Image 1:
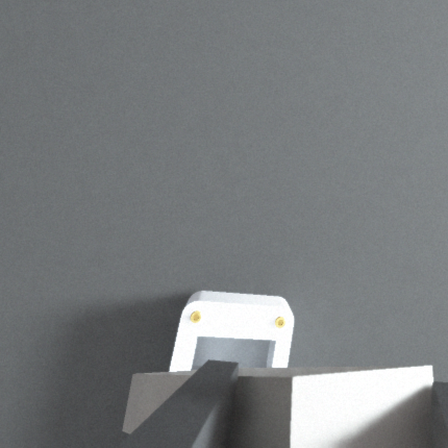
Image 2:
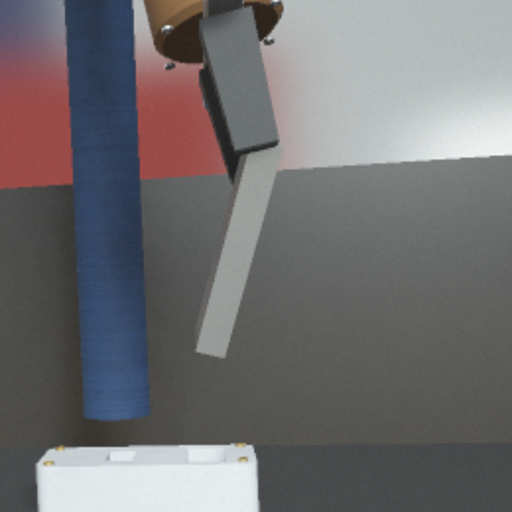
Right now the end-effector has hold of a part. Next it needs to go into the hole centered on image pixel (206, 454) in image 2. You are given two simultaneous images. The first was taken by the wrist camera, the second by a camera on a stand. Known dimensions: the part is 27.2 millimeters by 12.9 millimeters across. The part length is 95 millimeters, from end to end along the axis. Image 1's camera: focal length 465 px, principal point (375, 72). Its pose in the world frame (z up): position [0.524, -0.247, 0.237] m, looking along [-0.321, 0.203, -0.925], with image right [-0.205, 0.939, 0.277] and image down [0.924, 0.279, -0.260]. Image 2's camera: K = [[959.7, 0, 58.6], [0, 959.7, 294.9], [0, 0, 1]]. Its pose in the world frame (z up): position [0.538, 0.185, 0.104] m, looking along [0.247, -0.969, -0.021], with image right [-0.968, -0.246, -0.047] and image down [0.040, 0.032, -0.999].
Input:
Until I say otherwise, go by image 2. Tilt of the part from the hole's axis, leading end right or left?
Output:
left

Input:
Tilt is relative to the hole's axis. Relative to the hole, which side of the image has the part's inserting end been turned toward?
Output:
Left

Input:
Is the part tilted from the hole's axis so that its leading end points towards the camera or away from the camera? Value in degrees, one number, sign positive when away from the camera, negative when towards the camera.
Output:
20

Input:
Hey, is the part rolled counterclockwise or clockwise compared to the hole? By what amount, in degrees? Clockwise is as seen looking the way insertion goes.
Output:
counterclockwise, 2 degrees

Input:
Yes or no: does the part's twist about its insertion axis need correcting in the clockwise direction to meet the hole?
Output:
Yes

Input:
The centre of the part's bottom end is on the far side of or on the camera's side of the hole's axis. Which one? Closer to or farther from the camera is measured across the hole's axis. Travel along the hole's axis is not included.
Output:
far side

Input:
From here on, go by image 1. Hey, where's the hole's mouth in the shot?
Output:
(232, 361)

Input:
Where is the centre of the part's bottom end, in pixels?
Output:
(178, 397)

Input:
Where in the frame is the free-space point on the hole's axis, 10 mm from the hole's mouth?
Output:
(232, 370)

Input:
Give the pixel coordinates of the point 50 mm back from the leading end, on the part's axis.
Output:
(249, 405)

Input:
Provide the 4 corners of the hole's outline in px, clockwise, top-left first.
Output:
(196, 335), (276, 340), (268, 387), (186, 385)

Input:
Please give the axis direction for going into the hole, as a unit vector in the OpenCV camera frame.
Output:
[-0.28, 0.26, 0.93]

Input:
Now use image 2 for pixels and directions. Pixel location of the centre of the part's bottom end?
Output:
(209, 342)

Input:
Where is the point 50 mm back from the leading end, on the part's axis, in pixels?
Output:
(237, 238)

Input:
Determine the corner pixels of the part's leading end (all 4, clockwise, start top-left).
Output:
(195, 326), (223, 332), (224, 358), (195, 351)

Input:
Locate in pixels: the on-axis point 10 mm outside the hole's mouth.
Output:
(205, 431)

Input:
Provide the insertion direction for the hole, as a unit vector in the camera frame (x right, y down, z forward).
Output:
[0.05, 1.00, 0.02]

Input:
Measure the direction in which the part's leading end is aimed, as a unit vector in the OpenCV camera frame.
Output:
[-0.18, 0.90, 0.39]

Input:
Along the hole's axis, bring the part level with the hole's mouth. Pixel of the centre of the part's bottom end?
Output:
(214, 447)

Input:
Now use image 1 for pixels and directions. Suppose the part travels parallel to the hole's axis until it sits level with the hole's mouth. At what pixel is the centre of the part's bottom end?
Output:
(192, 349)

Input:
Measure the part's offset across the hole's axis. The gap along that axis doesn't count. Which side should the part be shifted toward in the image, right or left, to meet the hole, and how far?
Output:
Right, 15.4 mm
